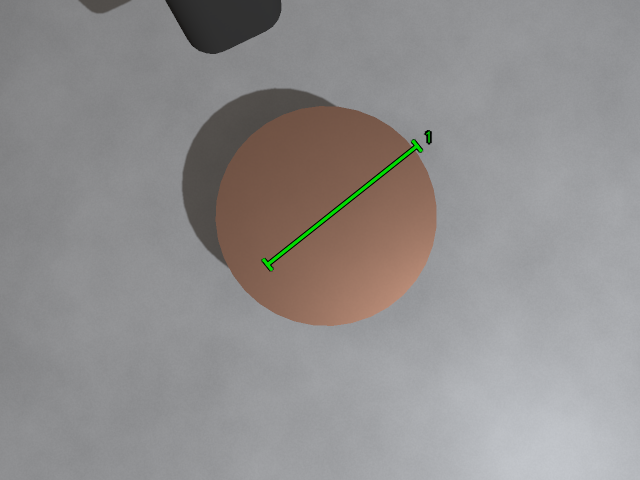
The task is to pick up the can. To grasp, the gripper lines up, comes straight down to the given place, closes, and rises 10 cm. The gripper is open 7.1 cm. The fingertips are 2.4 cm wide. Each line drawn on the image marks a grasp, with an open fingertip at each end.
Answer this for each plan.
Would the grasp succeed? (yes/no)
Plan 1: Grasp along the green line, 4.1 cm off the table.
no
